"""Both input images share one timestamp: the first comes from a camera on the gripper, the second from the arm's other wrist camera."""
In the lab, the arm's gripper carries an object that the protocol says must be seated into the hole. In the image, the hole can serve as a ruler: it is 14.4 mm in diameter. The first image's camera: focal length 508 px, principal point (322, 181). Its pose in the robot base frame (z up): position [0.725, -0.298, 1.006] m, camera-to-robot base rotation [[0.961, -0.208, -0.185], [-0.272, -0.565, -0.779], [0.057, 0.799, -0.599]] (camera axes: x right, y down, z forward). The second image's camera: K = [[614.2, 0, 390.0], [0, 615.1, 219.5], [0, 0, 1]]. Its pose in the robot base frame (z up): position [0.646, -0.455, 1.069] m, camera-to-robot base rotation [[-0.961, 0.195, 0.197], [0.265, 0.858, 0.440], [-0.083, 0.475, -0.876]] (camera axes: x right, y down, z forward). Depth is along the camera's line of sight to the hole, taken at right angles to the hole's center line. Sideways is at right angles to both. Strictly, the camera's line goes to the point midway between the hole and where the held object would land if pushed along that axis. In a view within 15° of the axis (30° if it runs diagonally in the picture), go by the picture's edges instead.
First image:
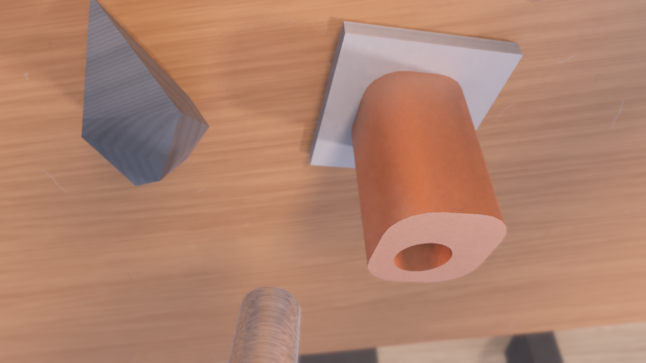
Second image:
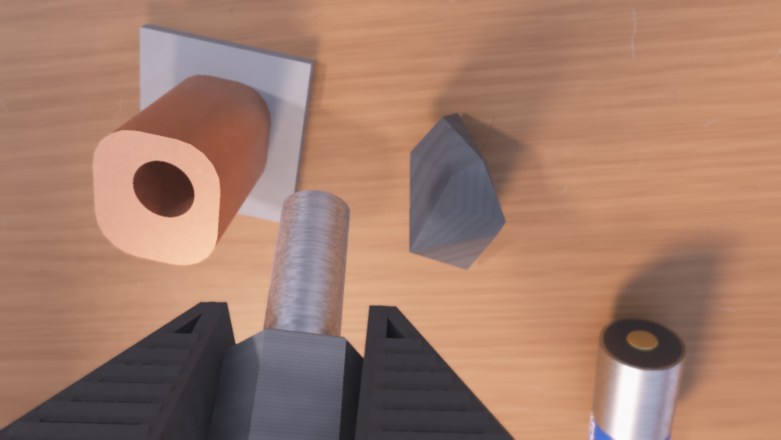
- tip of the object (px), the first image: (270, 310)
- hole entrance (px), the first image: (422, 257)
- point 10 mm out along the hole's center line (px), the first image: (430, 295)
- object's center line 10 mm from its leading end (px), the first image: (266, 341)
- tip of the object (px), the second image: (316, 210)
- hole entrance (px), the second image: (163, 189)
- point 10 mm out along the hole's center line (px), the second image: (144, 209)
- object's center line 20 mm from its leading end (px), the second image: (306, 297)
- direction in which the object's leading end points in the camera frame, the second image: [0.03, -0.83, 0.56]
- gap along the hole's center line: 11 mm
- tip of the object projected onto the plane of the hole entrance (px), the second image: (325, 188)
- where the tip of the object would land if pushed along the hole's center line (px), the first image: (270, 269)

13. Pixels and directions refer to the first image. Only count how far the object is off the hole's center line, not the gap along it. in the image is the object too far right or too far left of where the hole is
too far left

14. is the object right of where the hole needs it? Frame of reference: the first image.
no

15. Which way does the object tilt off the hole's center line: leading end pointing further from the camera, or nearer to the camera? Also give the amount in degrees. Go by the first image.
27.5° further

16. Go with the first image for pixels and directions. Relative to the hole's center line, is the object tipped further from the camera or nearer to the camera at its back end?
nearer
